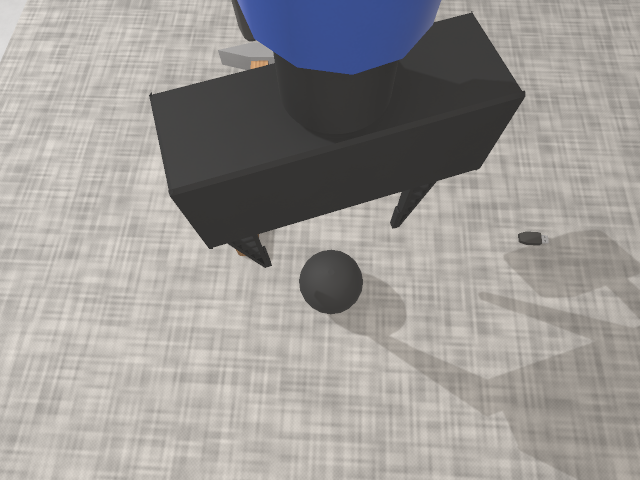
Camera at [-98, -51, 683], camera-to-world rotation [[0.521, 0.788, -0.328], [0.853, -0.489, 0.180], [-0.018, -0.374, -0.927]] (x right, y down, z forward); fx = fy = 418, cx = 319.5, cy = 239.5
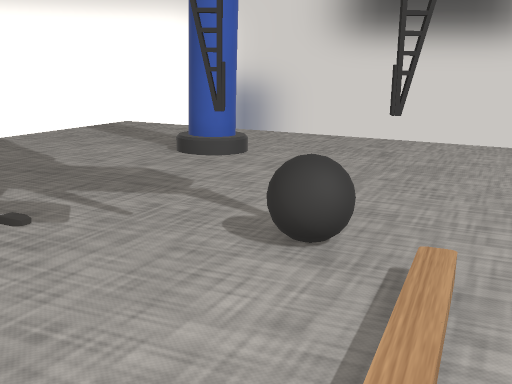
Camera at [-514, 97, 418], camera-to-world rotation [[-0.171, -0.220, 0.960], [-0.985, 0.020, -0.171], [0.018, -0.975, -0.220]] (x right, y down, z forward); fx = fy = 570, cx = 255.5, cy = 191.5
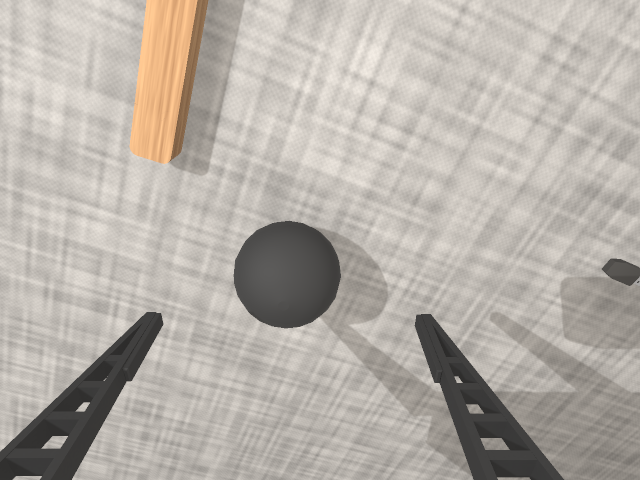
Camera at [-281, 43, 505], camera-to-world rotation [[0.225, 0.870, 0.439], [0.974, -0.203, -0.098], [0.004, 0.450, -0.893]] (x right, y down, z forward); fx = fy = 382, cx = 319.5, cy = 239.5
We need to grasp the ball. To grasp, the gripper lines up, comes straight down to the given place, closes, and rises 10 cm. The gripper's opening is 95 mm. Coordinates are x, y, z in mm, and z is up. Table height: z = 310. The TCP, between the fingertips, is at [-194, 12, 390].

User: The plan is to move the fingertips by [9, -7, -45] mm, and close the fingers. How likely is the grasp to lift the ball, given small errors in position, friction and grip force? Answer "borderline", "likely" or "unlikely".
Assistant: borderline
